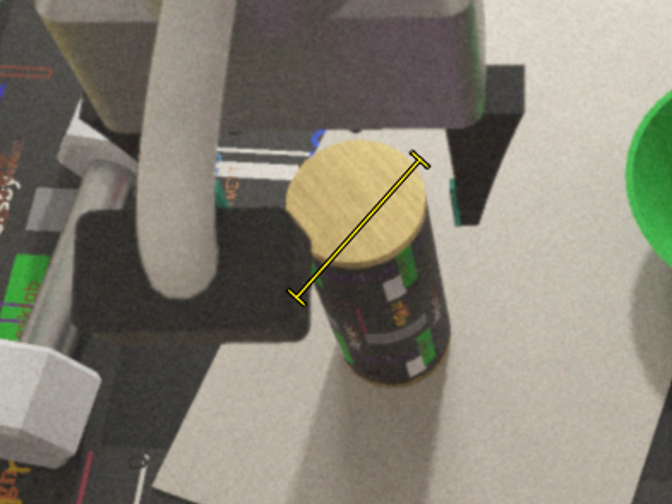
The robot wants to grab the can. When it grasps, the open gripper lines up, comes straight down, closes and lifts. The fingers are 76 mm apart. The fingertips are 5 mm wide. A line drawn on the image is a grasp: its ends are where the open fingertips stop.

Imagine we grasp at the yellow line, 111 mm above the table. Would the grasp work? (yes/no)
yes
